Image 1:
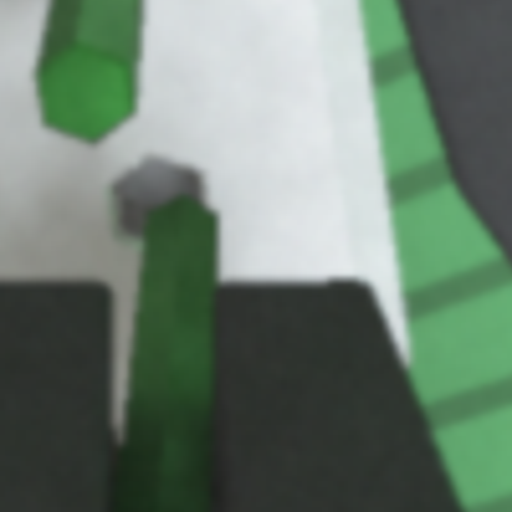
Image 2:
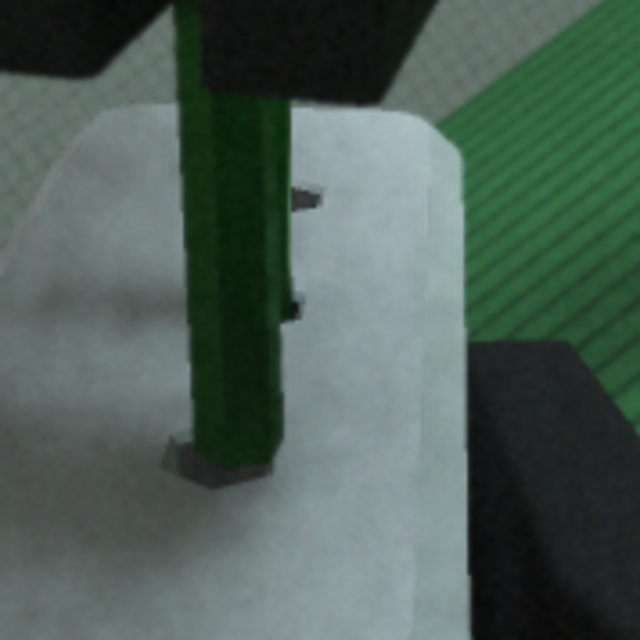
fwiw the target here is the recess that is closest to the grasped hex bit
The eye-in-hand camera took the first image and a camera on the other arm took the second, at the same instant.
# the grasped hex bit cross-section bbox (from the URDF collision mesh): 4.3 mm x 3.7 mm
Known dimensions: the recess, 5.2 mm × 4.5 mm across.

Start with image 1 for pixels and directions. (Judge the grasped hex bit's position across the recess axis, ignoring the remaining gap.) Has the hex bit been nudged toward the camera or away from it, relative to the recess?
Away from it
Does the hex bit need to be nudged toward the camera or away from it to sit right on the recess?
Toward it
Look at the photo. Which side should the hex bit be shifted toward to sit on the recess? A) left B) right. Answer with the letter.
A
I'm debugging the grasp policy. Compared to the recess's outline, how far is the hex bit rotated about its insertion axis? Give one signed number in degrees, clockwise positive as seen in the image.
8°
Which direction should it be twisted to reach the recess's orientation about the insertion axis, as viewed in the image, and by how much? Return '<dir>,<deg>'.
counterclockwise,8
